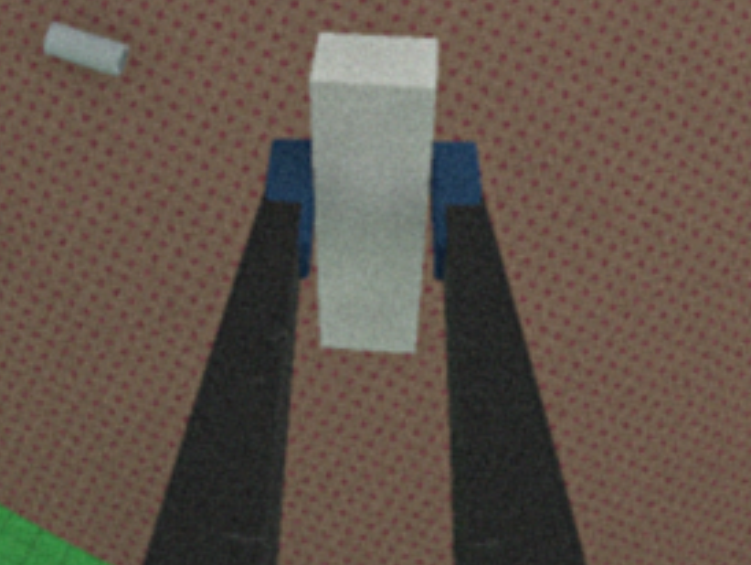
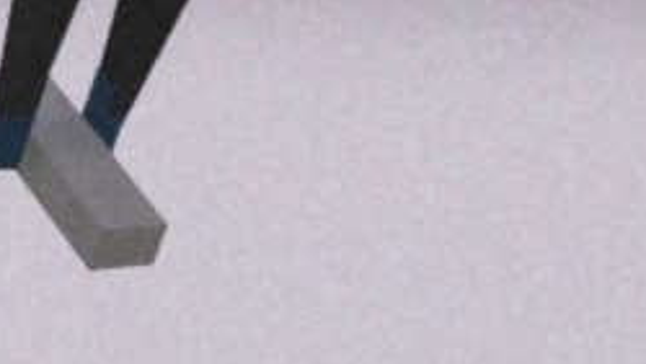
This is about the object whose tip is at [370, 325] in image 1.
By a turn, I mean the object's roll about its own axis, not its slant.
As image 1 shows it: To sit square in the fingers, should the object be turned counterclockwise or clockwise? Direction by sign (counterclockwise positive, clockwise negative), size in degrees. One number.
+4

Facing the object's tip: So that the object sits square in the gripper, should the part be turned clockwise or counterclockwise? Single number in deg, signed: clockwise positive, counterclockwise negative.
+4
